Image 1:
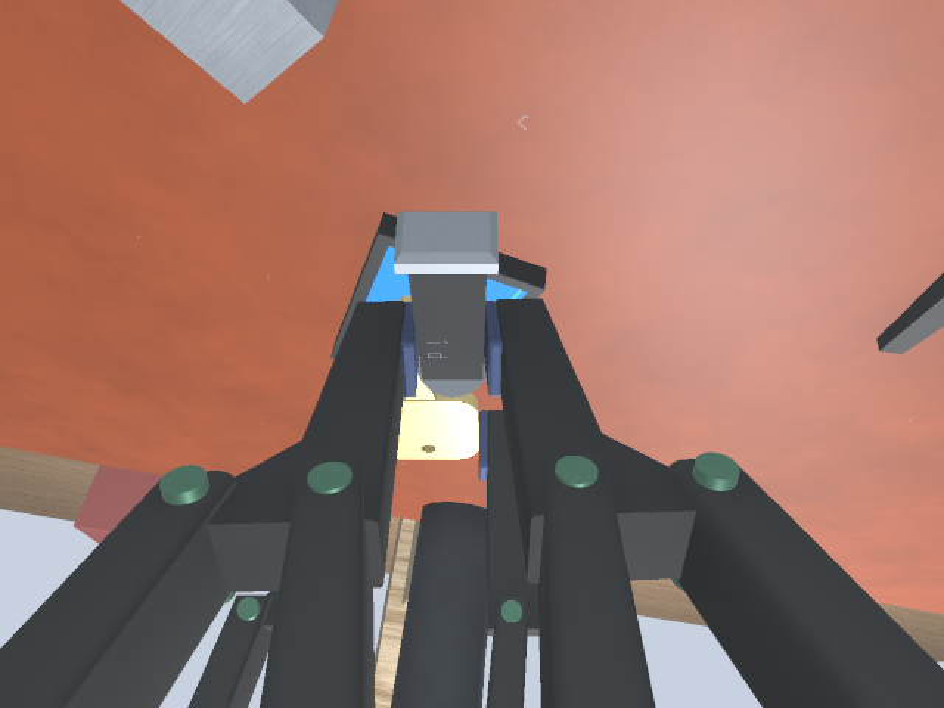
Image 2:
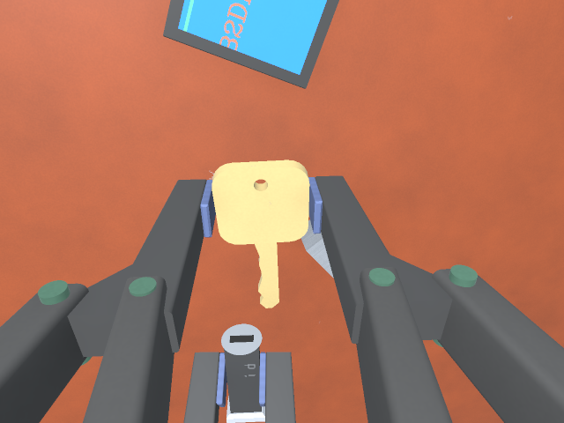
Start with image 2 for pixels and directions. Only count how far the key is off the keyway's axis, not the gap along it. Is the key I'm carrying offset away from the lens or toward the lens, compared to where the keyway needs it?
It's offset away from the lens.
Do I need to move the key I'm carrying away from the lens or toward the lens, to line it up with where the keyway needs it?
I need to move it toward the lens.
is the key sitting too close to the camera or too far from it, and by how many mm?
too far from the camera, 15.2 mm
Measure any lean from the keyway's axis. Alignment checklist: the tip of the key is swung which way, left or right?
right
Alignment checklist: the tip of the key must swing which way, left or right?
left
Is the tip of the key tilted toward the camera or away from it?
away
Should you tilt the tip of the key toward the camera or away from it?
toward
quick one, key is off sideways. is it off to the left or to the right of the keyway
to the right
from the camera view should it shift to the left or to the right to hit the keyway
to the left
